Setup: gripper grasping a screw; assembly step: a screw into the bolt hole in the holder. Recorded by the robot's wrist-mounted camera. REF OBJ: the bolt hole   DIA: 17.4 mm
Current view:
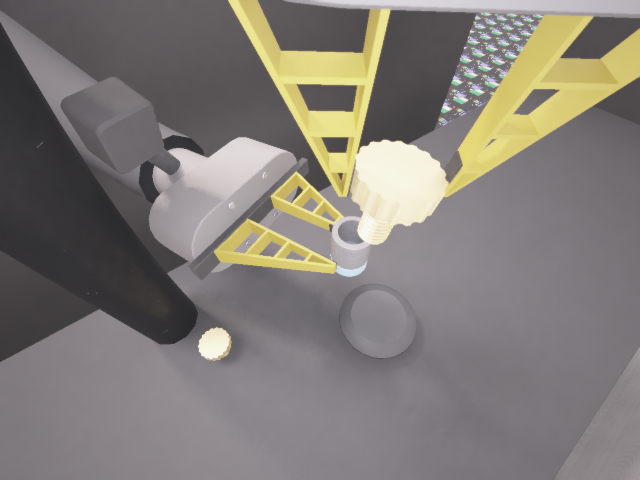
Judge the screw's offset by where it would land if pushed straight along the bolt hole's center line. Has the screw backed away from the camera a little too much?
No
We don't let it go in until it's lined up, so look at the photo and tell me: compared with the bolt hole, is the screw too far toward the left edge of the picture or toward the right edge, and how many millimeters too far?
Toward the right edge, 10.1 mm
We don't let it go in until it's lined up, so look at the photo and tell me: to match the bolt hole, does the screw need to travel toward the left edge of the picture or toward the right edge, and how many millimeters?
Toward the left edge, 10.1 mm
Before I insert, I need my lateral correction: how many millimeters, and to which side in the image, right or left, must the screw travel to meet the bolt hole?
10.1 mm, left
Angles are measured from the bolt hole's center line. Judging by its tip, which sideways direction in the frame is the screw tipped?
Left
